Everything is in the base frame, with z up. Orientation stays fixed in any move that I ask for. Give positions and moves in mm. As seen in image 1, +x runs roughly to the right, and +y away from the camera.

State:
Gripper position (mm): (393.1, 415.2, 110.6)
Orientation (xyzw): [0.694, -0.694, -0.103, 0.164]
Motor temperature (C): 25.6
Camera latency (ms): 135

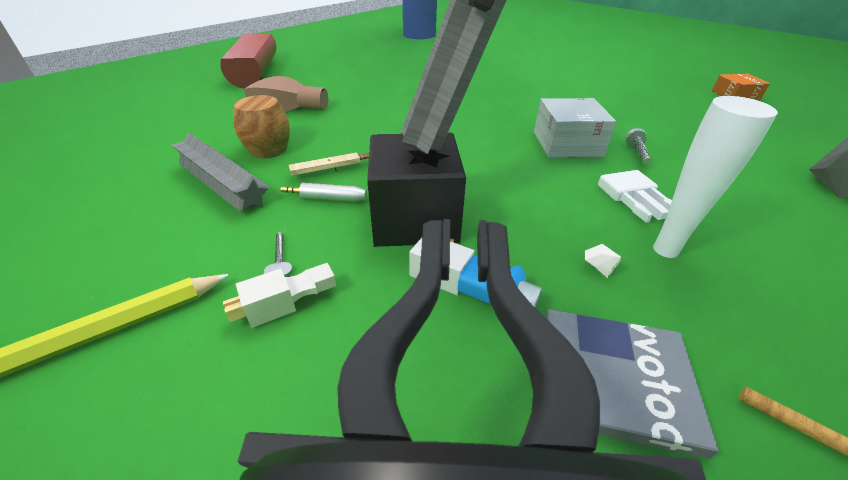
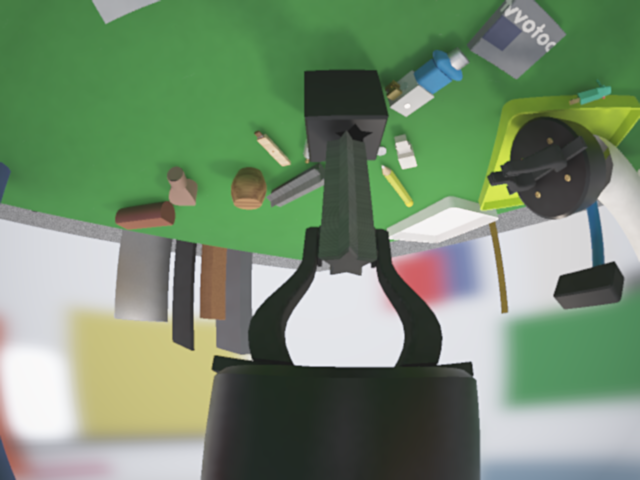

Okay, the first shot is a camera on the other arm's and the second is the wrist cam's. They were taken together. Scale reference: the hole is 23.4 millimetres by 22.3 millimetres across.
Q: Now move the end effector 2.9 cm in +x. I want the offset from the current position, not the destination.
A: (29.0, 0.0, 0.0)
